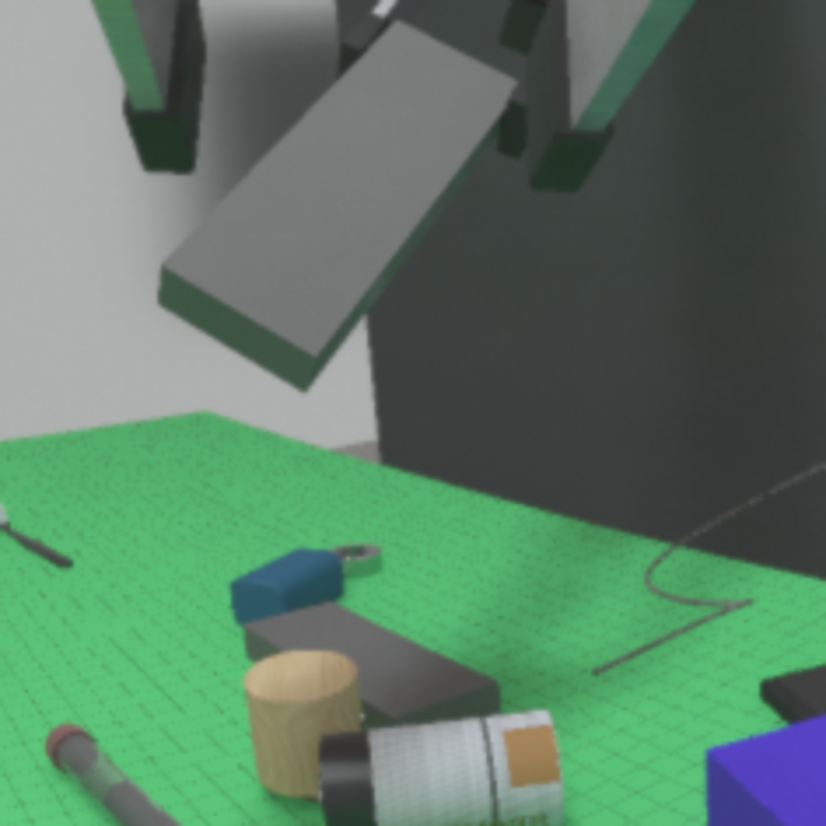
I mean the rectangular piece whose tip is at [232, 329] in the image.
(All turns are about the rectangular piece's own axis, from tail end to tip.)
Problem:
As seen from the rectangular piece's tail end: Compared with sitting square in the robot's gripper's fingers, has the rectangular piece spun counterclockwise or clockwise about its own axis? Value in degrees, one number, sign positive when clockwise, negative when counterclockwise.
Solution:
-7

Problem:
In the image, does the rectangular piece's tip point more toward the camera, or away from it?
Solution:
Toward

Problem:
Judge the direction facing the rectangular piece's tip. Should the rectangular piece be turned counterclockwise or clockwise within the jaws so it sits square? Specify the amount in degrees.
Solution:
Counterclockwise, 7°
